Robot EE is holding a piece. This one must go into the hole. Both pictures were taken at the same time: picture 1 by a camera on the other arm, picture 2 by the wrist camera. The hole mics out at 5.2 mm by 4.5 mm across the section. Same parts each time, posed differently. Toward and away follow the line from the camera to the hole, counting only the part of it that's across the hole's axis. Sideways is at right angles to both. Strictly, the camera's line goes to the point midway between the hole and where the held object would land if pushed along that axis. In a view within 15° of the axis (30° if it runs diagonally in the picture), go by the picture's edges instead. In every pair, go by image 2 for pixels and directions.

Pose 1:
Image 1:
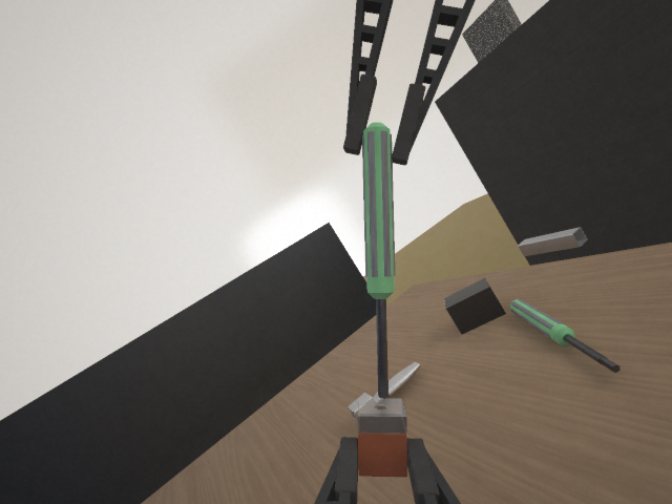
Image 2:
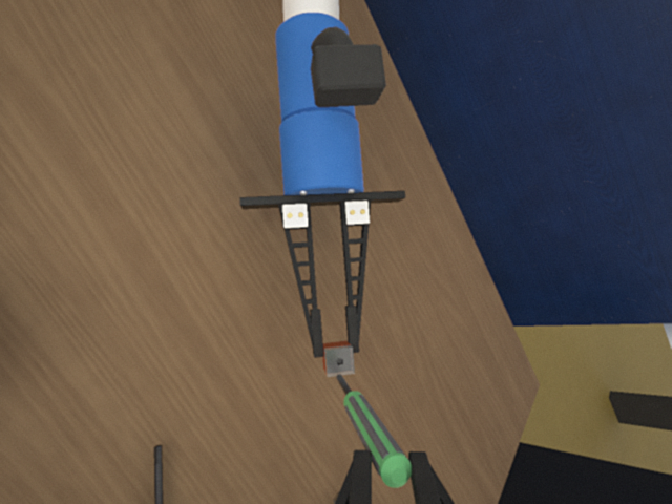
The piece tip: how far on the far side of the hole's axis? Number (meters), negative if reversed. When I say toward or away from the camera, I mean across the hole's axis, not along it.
0.008
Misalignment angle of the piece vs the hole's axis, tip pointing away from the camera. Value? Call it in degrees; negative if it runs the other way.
-1
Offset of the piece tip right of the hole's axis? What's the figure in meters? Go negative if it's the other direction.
-0.006
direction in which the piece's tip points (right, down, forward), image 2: [-0.20, 0.04, 0.98]

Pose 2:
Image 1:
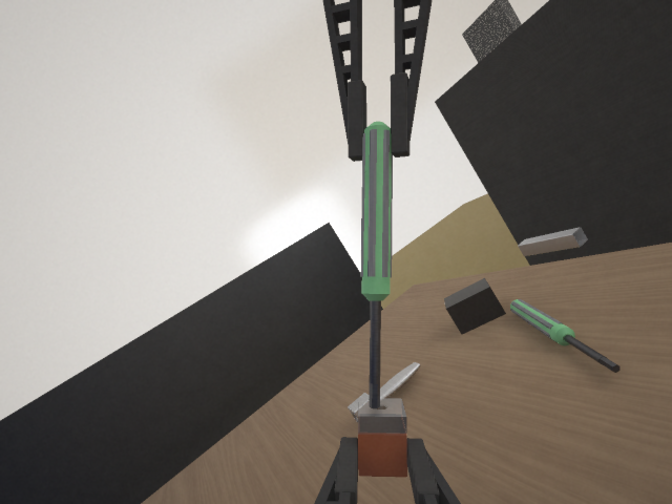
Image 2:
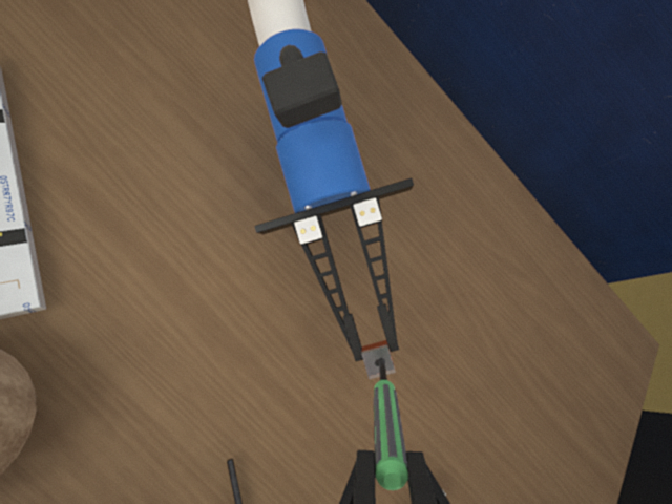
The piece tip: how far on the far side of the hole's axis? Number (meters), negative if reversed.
-0.002
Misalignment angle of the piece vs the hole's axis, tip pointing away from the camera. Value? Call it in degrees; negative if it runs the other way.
-5
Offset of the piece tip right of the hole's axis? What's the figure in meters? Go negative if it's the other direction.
0.003
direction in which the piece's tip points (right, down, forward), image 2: [0.07, -0.07, 1.00]

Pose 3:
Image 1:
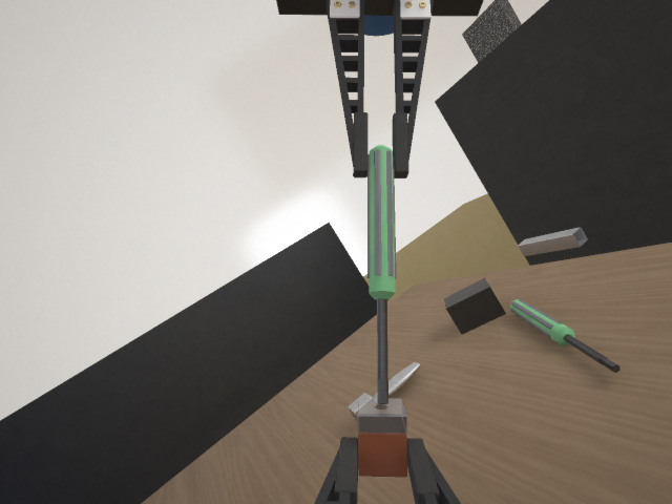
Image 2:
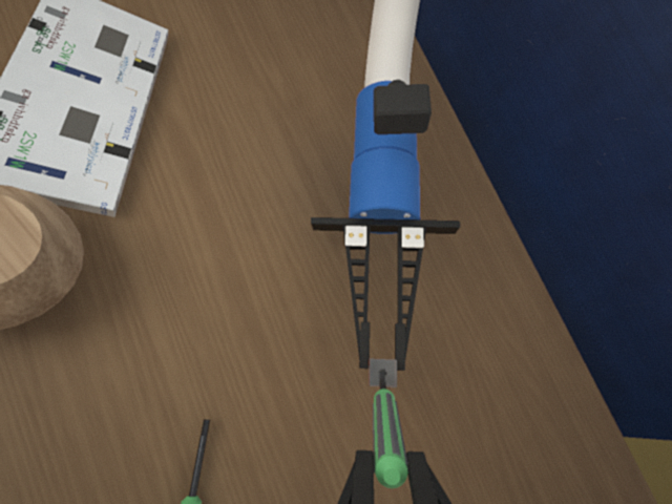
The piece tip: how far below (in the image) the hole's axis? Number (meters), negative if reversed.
0.001
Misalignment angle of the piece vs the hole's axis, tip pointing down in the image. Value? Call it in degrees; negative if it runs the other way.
-16
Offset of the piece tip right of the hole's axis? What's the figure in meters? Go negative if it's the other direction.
-0.001
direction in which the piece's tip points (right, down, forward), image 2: [0.07, 0.03, 1.00]

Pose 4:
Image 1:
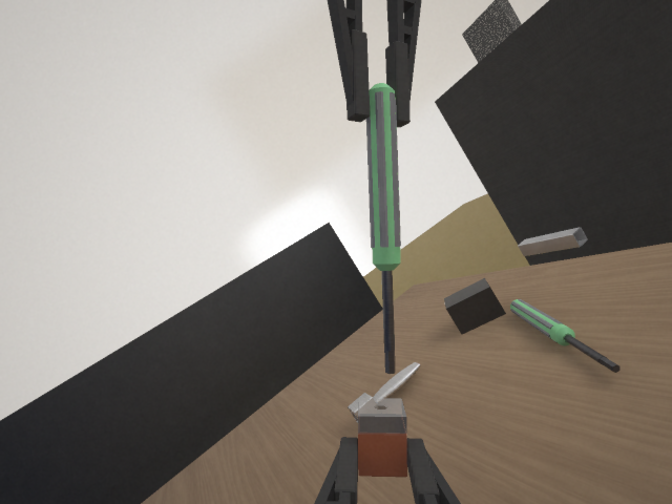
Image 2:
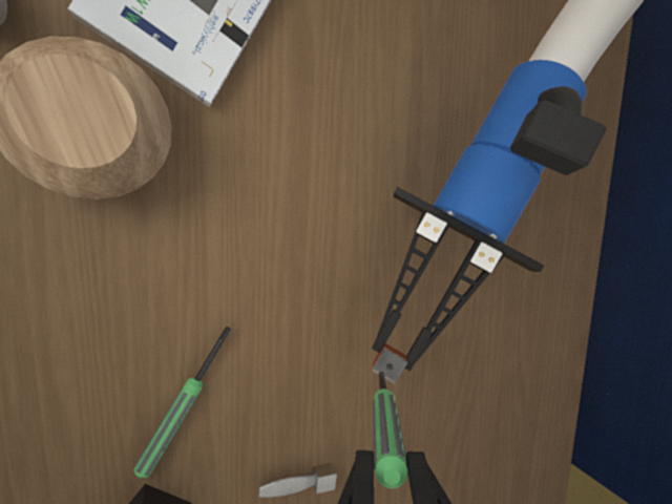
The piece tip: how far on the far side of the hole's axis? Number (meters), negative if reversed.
0.001
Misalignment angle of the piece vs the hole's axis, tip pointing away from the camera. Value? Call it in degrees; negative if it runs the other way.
1
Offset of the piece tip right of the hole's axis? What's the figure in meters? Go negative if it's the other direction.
-0.006
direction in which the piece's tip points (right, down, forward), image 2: [0.07, 0.03, 1.00]

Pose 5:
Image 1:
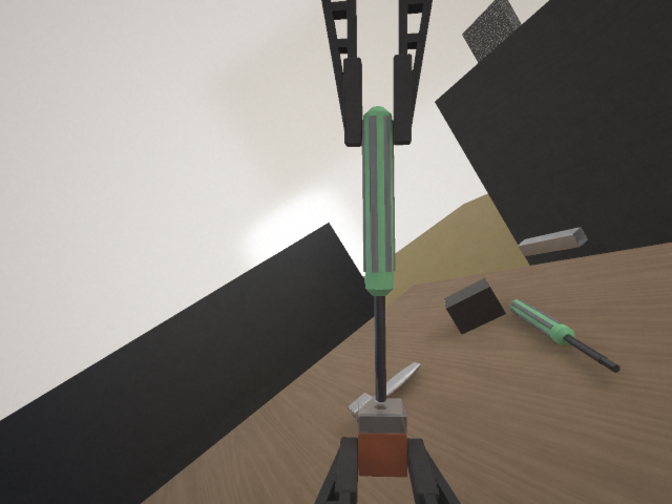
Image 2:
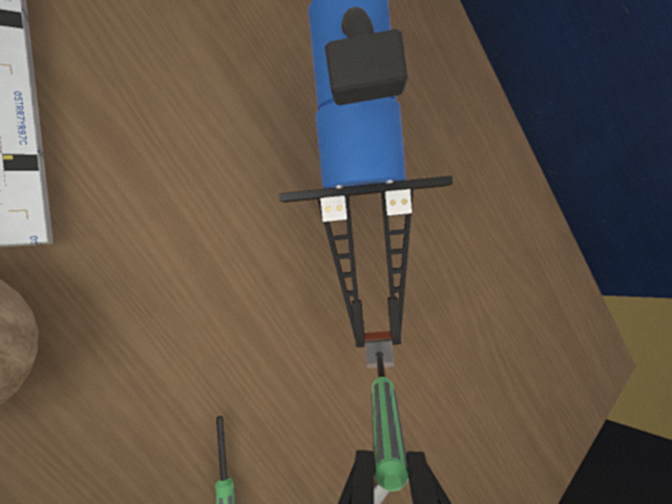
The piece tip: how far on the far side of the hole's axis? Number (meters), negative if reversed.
0.000
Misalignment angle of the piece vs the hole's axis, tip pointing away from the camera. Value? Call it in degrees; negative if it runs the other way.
0
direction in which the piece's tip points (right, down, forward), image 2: [0.06, -0.10, 0.99]
